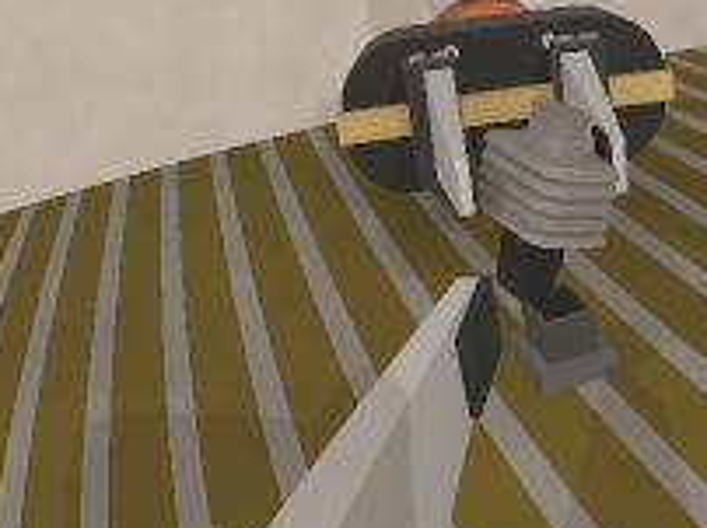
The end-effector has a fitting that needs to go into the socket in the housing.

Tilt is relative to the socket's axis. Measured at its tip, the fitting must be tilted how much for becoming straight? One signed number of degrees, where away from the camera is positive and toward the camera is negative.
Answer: +4°

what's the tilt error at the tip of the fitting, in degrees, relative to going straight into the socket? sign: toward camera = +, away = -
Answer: +4°

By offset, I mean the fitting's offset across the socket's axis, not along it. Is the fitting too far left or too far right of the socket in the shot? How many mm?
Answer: Left, 8.2 mm

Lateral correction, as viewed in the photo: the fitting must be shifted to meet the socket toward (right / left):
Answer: Right

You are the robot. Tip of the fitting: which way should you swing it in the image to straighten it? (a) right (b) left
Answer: a

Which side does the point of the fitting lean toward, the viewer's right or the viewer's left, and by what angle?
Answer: The viewer's left, 18°

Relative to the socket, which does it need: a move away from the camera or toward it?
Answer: toward

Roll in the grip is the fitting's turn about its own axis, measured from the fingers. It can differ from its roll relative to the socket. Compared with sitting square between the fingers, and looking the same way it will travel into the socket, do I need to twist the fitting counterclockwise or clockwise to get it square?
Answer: clockwise
